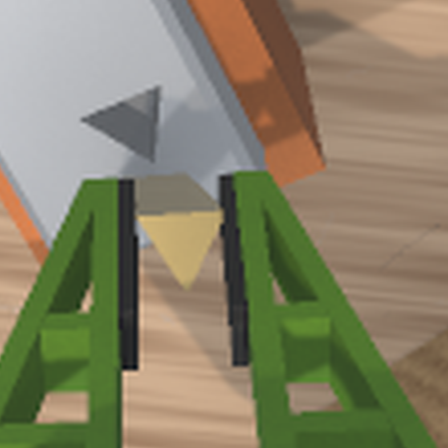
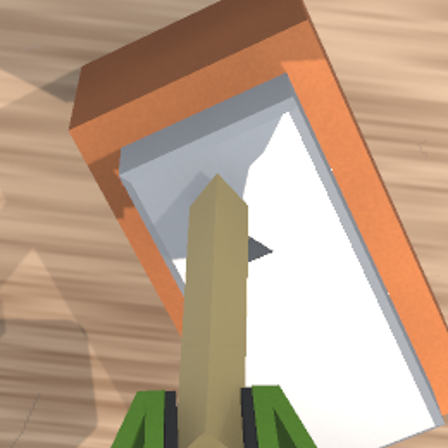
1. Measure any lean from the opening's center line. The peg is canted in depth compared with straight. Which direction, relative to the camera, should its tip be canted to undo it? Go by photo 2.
Away from the camera

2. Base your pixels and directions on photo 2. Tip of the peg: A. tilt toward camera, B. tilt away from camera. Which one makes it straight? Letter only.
B

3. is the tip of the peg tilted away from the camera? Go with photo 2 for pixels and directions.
no

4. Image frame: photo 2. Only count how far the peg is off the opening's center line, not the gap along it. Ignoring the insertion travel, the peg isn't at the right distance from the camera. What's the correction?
Move it farther from the camera.

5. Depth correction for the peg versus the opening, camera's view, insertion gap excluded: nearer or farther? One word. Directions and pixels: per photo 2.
farther

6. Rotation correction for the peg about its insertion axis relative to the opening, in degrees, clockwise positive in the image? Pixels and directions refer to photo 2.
-22

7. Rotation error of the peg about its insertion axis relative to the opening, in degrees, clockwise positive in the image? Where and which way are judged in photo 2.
+22

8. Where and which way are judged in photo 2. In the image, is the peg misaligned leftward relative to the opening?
Yes

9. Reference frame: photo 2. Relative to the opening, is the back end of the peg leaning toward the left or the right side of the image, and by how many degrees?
Toward the left side, 6 degrees

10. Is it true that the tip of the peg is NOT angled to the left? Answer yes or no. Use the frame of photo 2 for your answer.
yes
